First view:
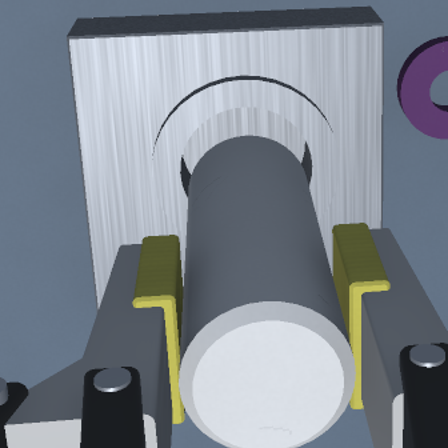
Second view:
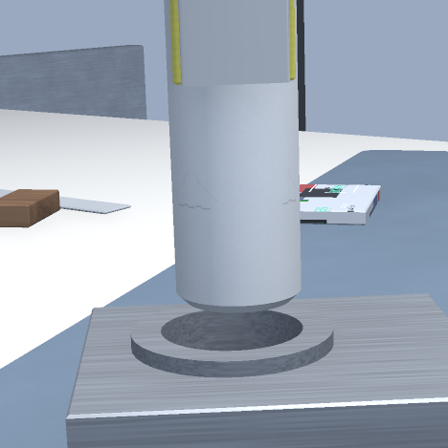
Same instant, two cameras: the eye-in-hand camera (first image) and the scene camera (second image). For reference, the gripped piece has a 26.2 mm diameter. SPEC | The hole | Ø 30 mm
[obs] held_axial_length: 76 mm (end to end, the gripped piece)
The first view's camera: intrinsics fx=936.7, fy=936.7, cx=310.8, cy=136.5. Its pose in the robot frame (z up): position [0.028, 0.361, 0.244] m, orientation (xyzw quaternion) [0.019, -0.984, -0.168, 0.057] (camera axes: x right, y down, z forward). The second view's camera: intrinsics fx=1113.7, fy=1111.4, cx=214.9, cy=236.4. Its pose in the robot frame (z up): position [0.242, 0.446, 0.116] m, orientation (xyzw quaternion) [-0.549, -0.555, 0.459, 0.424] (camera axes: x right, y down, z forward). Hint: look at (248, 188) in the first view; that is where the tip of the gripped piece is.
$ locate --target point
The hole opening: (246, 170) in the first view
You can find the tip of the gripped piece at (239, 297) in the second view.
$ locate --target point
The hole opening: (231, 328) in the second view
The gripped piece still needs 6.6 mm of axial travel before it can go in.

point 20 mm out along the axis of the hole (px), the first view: (250, 205)
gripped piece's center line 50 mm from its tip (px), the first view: (259, 300)
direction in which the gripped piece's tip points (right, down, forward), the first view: [-0.10, -0.33, 0.94]
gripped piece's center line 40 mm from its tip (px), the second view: (233, 107)
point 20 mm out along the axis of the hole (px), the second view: (228, 235)
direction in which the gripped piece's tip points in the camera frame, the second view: [0.03, 0.97, 0.22]
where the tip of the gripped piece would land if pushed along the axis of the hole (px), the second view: (239, 327)
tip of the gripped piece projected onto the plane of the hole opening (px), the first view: (247, 177)

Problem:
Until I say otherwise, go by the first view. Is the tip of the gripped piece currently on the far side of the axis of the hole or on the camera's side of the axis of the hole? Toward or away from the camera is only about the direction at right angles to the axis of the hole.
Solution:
far side

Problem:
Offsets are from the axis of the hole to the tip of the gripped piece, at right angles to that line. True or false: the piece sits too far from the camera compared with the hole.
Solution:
True

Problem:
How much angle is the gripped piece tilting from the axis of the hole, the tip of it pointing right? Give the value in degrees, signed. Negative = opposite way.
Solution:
0

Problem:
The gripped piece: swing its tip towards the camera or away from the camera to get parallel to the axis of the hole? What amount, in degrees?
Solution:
0°

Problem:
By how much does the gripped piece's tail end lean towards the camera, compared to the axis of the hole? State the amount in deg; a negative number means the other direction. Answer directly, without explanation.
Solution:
0
